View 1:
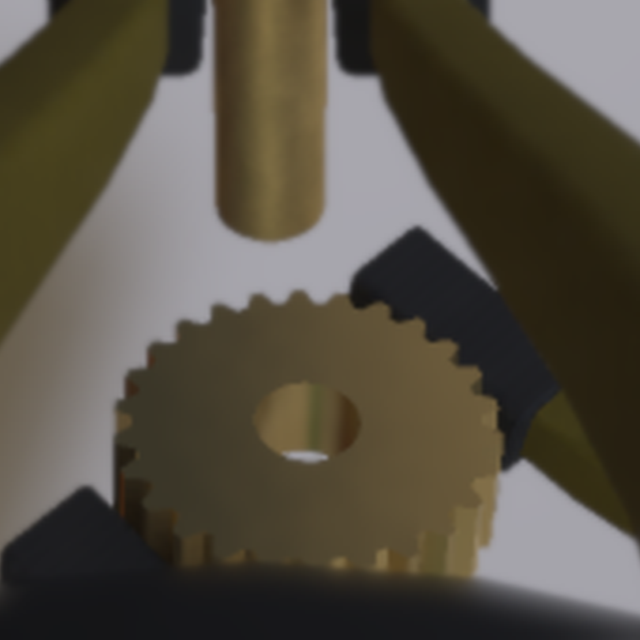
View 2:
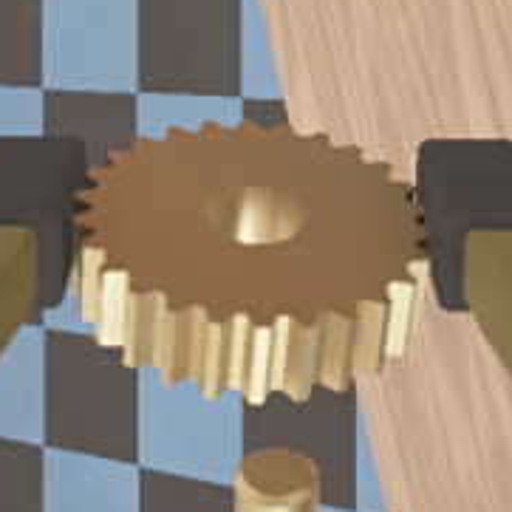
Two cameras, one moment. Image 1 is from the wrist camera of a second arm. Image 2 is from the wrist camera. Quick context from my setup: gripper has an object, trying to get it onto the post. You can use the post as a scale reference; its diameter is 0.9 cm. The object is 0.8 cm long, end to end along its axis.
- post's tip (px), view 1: [270, 211]
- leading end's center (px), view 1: [307, 420]
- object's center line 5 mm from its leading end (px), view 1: [305, 463]
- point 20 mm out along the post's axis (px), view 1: [270, 387]
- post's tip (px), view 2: [276, 471]
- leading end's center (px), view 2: [248, 282]
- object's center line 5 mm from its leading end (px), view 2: [252, 241]
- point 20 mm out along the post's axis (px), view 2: [279, 318]
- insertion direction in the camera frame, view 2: [0.00, 0.89, 0.45]
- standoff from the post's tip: 25 mm
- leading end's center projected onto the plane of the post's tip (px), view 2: [246, 481]
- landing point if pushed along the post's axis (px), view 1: [309, 200]

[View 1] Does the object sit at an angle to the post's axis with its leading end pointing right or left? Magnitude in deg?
right, 2 degrees

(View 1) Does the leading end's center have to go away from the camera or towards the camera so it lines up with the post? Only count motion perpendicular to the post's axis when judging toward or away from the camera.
towards

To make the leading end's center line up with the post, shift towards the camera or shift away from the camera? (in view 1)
towards

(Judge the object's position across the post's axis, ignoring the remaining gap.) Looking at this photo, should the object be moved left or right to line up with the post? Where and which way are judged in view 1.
It should be moved left.

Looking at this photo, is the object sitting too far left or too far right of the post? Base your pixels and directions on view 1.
It's sitting too far right.

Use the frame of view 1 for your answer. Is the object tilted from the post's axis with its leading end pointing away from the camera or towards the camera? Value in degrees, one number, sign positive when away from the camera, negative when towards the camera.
4

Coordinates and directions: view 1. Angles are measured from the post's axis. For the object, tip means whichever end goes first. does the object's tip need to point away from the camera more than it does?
no
